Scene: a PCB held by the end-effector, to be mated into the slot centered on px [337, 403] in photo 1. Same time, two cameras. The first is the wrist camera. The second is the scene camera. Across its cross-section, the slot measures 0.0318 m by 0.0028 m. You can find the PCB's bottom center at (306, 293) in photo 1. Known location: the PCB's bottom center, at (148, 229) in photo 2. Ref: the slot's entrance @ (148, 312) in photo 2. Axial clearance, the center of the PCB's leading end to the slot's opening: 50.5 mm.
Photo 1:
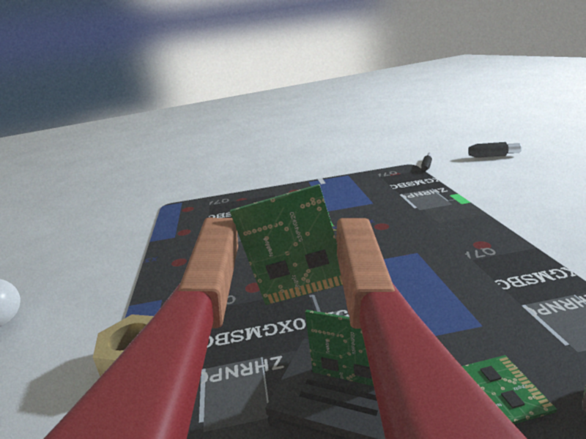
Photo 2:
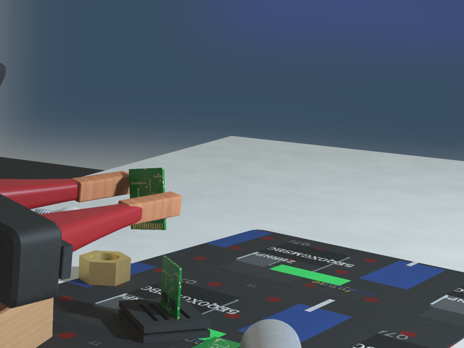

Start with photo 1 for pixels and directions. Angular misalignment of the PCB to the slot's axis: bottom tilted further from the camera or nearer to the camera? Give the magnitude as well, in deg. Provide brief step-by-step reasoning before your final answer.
Bottom at (306, 293)
30 mm back along its center line: (281, 218)
If it were straight, that would be at (297, 216)
The difference has a component of 2.1 px further from the camera
At about 1.27 px/mm, that's 2.1 / 1.27 = 1.7 mm
Its top leans asin(1.7 / 30) = 3° that way, so its bottom points nearer to the camera
Final answer: 3° nearer
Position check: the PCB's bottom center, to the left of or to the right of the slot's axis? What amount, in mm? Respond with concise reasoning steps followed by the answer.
Bottom at (306, 293), slot at (337, 403)
Gap along the axis ≈ 50.5 mm
Pushed straight in, it lands at (319, 398)
Its miss has a component of 16.9 px to the left
Scale that way ≈ 2.53 px/mm
Offset = 16.9 / 2.53 = 6.7 mm
Final answer: 6.7 mm left
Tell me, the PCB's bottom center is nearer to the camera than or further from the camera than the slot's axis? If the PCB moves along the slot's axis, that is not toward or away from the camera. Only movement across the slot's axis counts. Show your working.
Photo 1: bottom at (306, 293), slot at (337, 403)
Photo 2: bottom at (148, 229), slot at (148, 312)
Let g be the gap along the axis, d the offset away from photo 1's camera, and s the offset to the right in photo 1
s ≈ -6.7 mm
In photo 1 it looks 36.0 mm out along the axis: 0.67 g + 0.74 d + 0.02 s = 36.0
In photo 2 it looks 50.1 mm out along the axis: 0.95 g + 0.21 d - 0.23 s = 50.1
Solving: g = 50.4 mm, d = 3.2 mm
Final answer: Further
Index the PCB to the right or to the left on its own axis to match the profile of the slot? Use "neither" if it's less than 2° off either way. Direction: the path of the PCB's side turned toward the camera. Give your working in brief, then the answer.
Across its bottom, its midline runs from (265, 304) to (348, 282)
Matched to the slot, that would run from (270, 294) to (347, 292)
So it's rolled about 23° to the right
Final answer: Left
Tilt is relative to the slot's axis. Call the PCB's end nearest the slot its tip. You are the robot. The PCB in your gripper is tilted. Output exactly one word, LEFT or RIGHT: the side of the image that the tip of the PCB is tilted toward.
RIGHT
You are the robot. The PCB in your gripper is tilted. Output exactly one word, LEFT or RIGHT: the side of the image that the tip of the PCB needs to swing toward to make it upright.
LEFT
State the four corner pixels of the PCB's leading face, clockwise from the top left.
(265, 303), (348, 281), (349, 283), (265, 305)
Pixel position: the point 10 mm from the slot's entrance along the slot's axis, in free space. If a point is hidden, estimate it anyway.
(335, 384)
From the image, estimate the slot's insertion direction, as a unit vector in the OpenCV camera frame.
[0.12, 0.91, 0.40]
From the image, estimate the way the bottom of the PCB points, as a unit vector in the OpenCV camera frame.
[0.30, 0.89, 0.34]
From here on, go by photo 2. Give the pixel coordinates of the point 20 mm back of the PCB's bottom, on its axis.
(147, 196)
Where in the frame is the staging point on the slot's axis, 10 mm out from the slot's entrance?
(149, 296)
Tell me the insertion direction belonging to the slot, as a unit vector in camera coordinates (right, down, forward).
[-0.06, 0.98, 0.17]
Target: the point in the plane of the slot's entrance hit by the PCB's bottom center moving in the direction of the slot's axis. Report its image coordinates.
(144, 308)
